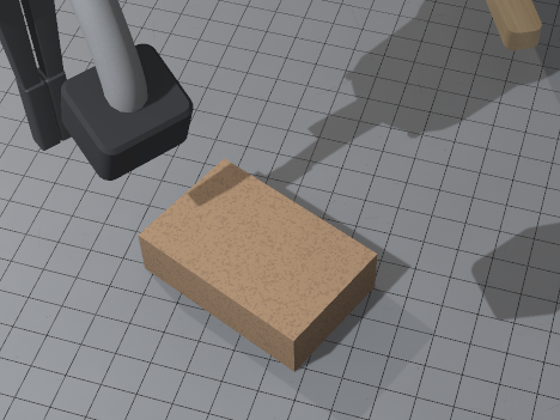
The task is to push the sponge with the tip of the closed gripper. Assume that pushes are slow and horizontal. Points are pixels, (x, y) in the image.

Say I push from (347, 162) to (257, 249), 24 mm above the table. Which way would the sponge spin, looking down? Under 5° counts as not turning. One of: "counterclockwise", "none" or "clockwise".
none
